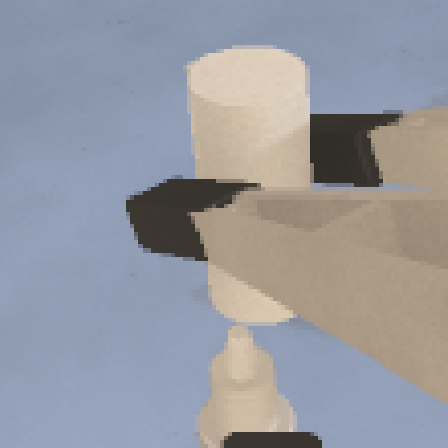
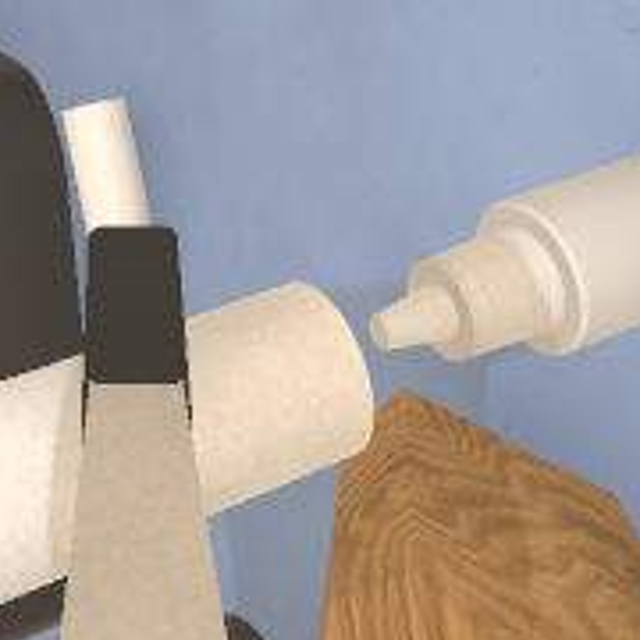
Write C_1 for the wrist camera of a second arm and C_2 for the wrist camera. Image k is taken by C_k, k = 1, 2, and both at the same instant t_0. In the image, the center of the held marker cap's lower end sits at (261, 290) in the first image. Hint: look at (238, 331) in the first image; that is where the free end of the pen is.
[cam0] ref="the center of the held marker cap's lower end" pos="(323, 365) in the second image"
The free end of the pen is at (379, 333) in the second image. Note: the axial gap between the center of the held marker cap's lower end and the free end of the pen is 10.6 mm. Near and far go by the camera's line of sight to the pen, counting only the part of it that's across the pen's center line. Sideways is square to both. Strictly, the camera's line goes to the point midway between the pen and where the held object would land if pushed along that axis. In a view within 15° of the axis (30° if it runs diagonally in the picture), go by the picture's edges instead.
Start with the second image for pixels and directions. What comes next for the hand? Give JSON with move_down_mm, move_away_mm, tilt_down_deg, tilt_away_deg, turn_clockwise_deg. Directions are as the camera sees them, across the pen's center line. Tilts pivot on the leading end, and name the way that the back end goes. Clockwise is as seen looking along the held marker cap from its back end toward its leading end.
{"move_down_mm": -1.1, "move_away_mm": 4.7, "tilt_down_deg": 0, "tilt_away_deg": 0, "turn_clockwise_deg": 0}
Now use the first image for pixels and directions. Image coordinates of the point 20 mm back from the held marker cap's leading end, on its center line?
(255, 194)
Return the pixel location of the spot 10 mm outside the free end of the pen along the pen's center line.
(235, 288)
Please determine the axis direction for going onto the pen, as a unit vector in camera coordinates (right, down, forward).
[0.06, 0.74, 0.67]
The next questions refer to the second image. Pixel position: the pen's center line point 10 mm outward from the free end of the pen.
(305, 360)
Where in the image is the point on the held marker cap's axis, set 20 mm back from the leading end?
(157, 428)
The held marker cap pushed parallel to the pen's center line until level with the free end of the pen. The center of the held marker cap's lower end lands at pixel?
(403, 335)
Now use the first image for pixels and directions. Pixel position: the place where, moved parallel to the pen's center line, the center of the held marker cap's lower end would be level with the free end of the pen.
(264, 337)
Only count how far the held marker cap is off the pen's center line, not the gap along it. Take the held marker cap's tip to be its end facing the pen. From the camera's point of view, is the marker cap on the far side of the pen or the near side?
The near side
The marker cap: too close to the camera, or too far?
Too close
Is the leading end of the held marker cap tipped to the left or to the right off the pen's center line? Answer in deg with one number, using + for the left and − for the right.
0
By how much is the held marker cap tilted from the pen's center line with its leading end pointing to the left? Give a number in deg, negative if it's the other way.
0
